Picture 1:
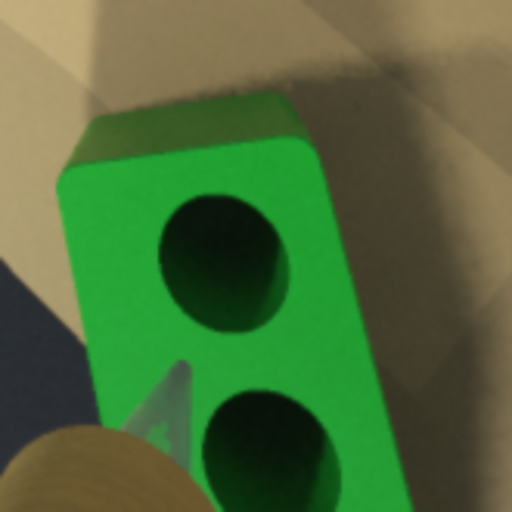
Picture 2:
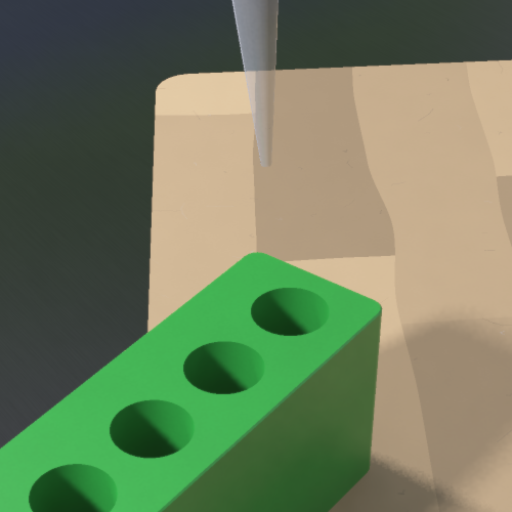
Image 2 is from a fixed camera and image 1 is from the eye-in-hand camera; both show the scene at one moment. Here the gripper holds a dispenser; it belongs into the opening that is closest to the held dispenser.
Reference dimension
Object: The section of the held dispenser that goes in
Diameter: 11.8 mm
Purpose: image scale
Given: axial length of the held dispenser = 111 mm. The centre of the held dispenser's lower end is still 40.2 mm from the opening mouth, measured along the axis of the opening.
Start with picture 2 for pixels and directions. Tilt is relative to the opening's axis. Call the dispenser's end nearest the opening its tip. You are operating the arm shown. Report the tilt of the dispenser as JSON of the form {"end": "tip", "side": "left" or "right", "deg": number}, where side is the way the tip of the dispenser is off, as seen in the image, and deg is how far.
{"end": "tip", "side": "right", "deg": 4}
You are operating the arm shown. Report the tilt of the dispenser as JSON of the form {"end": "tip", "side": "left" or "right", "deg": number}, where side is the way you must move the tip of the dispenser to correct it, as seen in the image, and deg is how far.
{"end": "tip", "side": "left", "deg": 4}
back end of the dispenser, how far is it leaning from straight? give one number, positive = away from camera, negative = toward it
+4°
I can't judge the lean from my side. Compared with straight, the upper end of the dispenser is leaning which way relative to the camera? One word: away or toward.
away
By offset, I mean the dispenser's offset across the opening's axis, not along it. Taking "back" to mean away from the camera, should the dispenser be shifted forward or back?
forward
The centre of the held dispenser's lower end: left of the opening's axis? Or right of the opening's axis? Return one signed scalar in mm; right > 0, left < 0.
-6.0
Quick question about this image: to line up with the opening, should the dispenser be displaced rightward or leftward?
It should be displaced rightward.
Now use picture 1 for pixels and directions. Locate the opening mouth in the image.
[223, 262]
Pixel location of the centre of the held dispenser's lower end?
[182, 370]
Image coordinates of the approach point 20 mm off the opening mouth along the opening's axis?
[226, 300]
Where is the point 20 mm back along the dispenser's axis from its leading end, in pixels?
[160, 431]
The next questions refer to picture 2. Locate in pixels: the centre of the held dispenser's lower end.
[266, 164]
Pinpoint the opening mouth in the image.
[289, 311]
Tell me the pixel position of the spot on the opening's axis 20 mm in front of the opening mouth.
[291, 243]
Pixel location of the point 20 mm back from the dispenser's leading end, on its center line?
[260, 81]
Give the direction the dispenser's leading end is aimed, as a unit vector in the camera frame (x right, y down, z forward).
[0.13, 0.80, 0.58]
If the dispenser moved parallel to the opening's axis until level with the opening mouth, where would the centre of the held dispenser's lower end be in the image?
[265, 305]
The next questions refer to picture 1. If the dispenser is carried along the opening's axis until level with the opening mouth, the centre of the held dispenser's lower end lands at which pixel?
[185, 280]
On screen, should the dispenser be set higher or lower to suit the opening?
higher
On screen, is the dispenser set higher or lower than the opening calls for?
lower
